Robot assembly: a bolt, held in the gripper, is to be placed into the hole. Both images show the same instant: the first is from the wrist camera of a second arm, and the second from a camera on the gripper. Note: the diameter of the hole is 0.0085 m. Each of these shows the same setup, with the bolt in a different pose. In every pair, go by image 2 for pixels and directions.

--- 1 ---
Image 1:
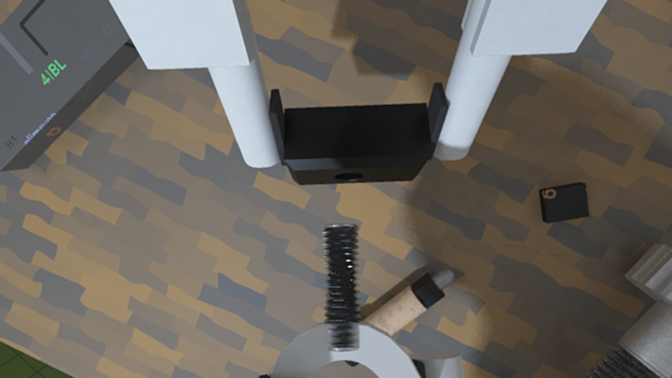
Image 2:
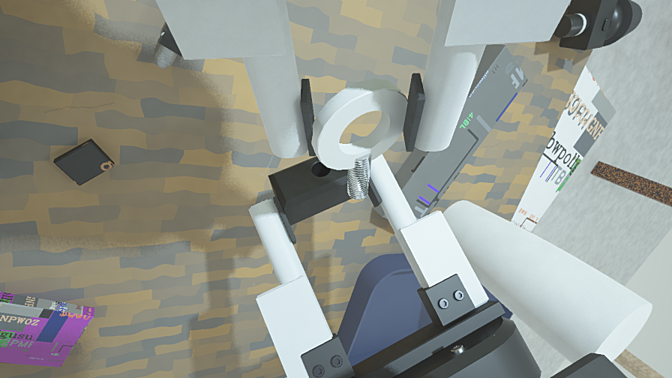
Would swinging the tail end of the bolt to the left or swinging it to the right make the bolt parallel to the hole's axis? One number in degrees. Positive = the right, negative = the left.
-1
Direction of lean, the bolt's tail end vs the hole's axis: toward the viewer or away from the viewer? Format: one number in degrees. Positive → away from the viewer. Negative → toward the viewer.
1
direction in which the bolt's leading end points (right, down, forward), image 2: [0.02, 0.55, 0.83]

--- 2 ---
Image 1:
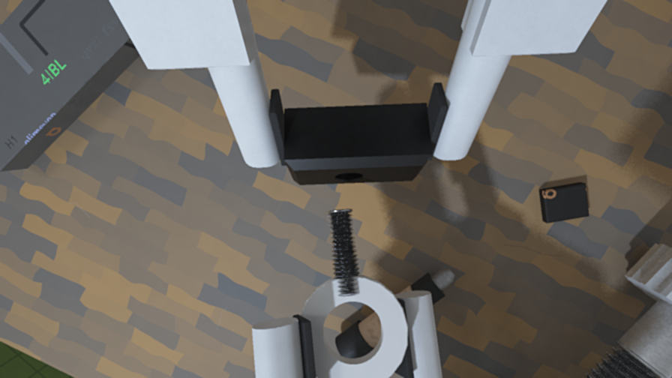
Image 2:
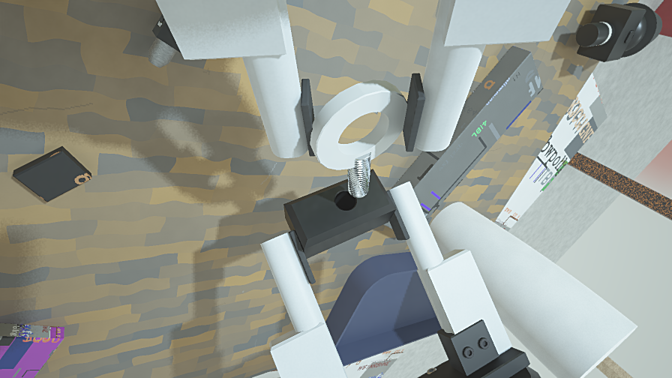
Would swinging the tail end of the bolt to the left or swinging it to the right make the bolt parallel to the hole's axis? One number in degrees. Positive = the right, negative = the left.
8
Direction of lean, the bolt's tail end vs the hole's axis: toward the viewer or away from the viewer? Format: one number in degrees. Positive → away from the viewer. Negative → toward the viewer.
3
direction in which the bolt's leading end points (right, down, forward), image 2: [0.04, 0.52, 0.85]
